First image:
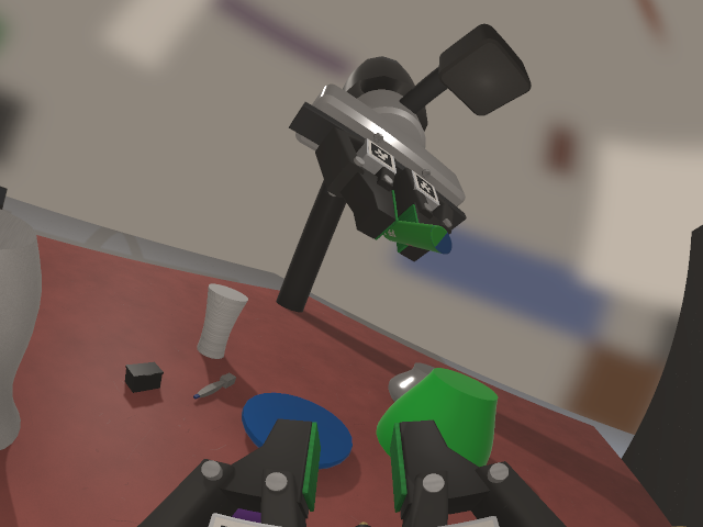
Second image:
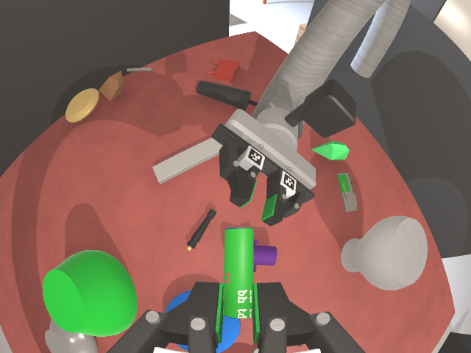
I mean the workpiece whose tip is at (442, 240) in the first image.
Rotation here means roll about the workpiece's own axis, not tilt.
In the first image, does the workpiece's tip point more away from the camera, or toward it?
toward
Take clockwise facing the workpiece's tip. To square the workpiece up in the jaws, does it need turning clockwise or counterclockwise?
counterclockwise
